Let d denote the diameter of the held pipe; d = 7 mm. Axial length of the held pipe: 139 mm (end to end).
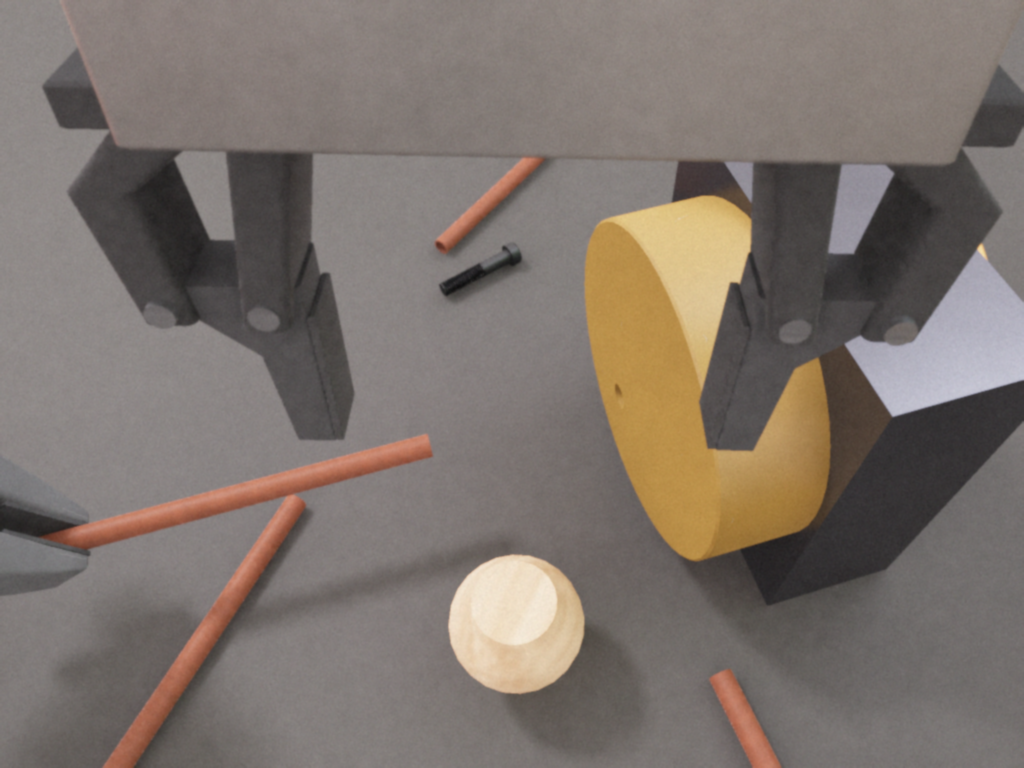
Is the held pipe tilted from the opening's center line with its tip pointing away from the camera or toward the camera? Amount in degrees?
0 degrees
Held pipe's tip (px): (430, 445)
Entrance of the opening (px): (619, 395)
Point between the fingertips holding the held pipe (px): (75, 549)
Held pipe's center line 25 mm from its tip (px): (346, 467)
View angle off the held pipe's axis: 90 degrees
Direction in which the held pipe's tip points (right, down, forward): [0.96, -0.25, 0.12]
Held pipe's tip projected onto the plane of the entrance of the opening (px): (619, 394)
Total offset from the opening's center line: 0.6 mm
